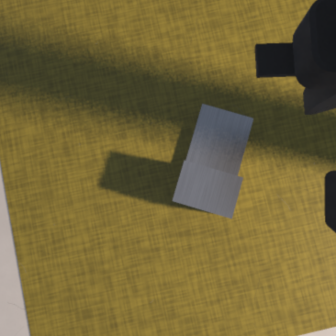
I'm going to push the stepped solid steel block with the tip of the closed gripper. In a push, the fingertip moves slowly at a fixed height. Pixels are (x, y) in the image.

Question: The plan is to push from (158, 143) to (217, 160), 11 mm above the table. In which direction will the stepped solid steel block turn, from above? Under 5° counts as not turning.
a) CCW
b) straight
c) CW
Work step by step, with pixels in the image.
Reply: In the image, it goes mostly right.
The center of mass is at (209, 177).
The push's line passes above the center of mass.
Pushing right, above the center of mass, turns it clockwise.
Answer: c
